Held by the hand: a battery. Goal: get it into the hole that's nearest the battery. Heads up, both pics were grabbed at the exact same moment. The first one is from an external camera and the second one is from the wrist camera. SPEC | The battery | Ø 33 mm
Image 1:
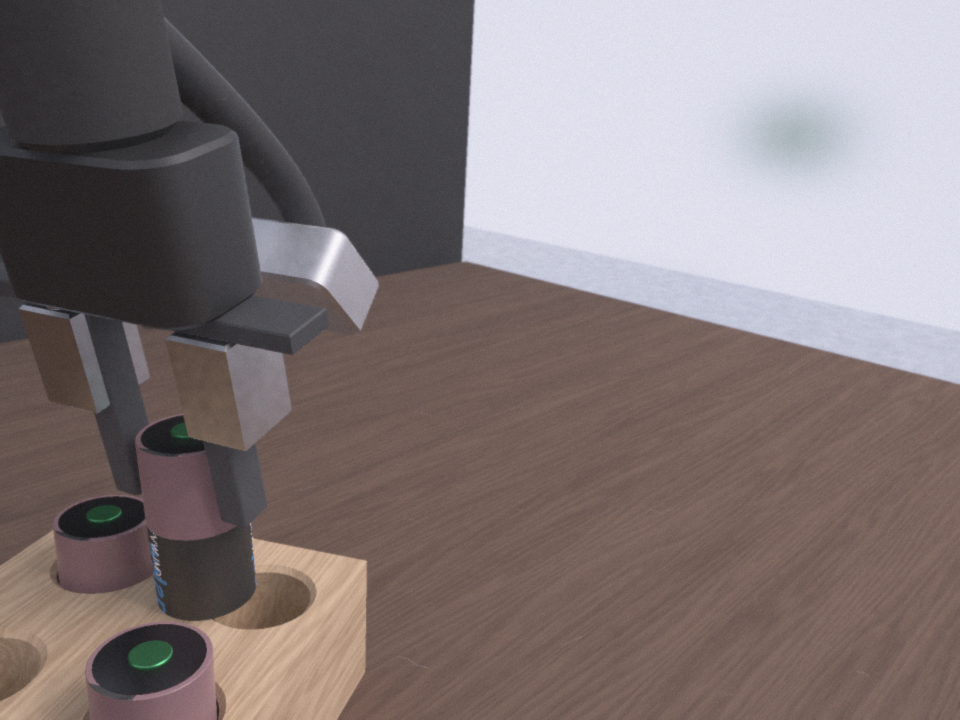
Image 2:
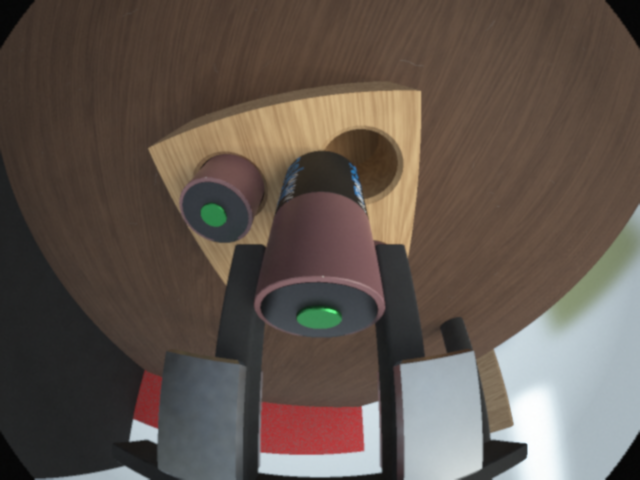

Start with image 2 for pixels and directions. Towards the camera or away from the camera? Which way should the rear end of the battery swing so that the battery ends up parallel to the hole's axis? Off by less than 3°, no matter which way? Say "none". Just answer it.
none

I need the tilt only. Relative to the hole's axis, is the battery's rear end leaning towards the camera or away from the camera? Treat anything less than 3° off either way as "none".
none

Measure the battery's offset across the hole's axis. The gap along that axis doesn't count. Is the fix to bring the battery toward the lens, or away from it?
Toward the lens, 4.2 mm.

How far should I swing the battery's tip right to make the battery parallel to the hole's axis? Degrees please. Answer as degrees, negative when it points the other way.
-2

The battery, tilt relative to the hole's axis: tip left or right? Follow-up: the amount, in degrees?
Right, 2°
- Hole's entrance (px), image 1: [260, 595]
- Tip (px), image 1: [207, 591]
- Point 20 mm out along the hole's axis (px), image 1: [258, 544]
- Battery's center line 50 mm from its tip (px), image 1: [193, 462]
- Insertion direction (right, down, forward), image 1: [-0.05, 0.95, 0.32]
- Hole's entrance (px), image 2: [360, 168]
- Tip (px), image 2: [322, 184]
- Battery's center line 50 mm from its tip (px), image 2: [319, 280]
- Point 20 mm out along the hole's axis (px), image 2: [368, 192]
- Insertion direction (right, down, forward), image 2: [0.00, -0.67, 0.74]
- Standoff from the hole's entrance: 0.9 mm
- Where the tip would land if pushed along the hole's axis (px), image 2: [322, 183]
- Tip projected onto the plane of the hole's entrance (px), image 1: [207, 593]
